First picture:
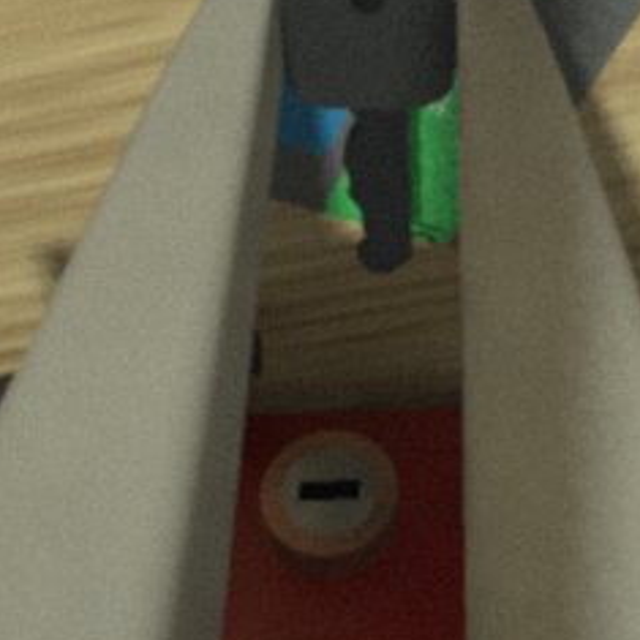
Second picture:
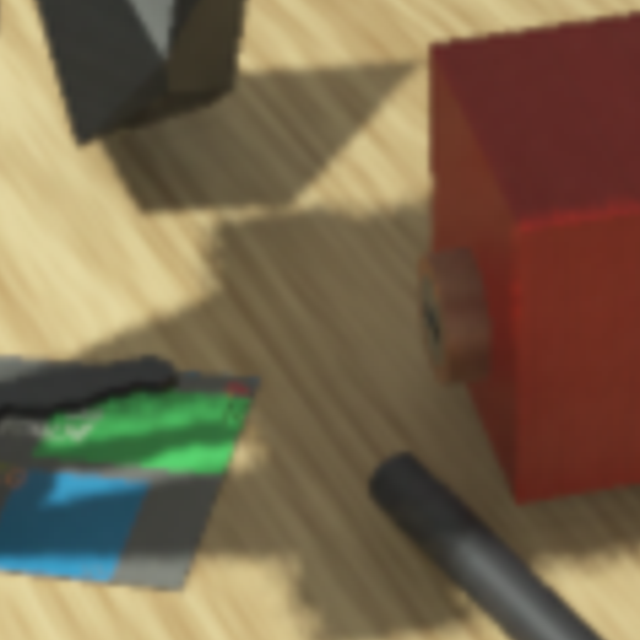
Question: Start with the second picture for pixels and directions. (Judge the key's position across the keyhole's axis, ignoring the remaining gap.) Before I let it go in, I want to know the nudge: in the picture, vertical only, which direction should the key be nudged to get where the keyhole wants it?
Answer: Up

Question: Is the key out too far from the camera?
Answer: Yes

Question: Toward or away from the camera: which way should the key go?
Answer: Toward the camera

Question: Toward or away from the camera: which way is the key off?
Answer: Away from the camera
